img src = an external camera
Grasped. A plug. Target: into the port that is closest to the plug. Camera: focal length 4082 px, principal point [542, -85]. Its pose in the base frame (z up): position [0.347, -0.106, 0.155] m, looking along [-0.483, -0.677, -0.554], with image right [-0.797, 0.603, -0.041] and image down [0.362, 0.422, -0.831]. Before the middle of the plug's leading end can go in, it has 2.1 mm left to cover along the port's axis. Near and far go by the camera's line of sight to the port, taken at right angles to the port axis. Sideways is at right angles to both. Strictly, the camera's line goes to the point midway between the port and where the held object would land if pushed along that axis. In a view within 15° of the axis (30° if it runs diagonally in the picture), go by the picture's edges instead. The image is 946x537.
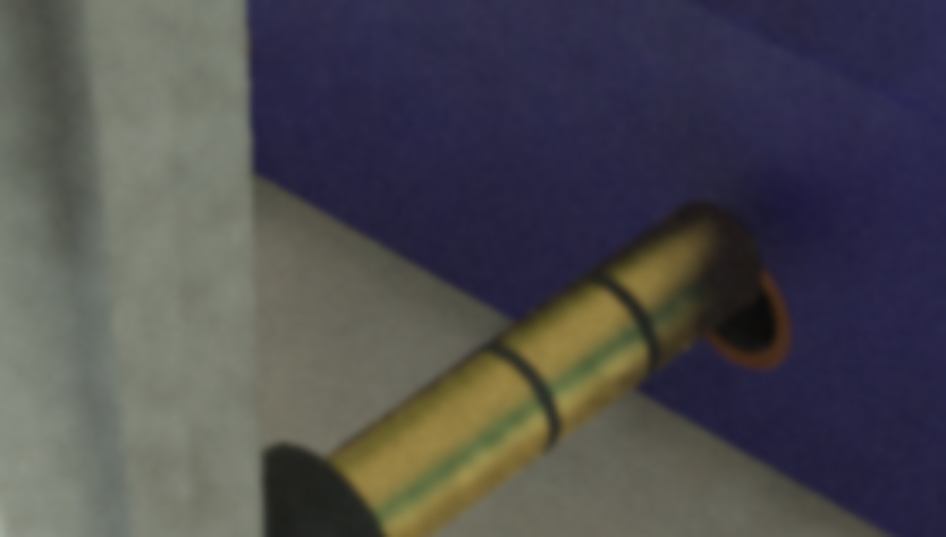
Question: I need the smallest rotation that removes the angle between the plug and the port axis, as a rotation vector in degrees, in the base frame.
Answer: [0, 0, 0]
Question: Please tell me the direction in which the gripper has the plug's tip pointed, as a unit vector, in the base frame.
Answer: [-0.99, -0.17, 0.00]
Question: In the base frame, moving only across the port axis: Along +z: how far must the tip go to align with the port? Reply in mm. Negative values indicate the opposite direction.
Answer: -6.1
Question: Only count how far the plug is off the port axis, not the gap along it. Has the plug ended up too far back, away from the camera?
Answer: No
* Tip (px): [728, 244]
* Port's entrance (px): [732, 301]
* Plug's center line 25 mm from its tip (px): [398, 481]
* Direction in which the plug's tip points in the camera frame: [0.68, -0.43, 0.59]
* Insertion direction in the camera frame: [0.68, -0.43, 0.59]
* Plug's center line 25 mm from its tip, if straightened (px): [398, 482]
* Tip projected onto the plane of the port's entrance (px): [753, 225]
